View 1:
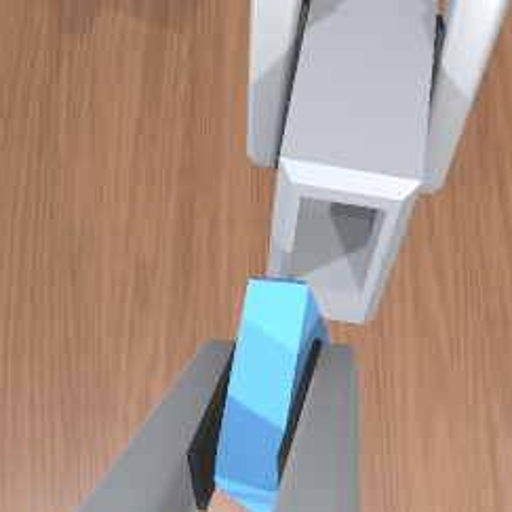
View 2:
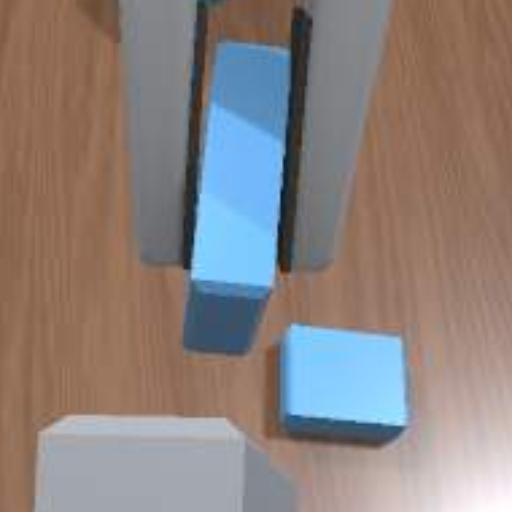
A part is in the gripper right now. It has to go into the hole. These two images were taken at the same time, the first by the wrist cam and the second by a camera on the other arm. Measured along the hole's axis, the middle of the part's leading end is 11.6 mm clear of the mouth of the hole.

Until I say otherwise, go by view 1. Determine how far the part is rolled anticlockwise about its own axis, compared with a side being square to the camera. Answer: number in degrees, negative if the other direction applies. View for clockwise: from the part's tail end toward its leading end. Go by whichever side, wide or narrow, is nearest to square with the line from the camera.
13.6
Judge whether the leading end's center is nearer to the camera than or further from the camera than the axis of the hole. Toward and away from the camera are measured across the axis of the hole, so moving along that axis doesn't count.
Nearer
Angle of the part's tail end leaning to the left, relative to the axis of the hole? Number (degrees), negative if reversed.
1.3
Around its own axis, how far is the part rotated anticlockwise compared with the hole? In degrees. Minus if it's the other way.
13.6
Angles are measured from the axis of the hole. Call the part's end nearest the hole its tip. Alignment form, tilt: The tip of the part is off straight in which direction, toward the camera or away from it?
The tip is off straight by 4.5° toward the camera.
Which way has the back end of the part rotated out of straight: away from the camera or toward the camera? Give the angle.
Away from the camera, 4.5°
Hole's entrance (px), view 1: (333, 249)
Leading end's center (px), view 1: (295, 308)
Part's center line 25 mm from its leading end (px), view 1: (266, 485)
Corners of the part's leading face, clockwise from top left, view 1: (259, 276), (304, 280), (327, 335), (288, 331)
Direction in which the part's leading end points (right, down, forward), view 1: [0.10, -0.85, 0.51]
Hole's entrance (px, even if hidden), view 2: (182, 441)
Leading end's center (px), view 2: (222, 327)
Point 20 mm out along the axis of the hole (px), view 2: (192, 257)
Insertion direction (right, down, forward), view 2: [-0.02, 0.98, -0.21]
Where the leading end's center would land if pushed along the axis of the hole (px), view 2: (217, 438)
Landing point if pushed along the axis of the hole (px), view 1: (306, 235)
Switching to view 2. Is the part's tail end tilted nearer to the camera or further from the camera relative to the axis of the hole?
Further
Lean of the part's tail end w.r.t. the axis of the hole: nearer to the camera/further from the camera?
Further
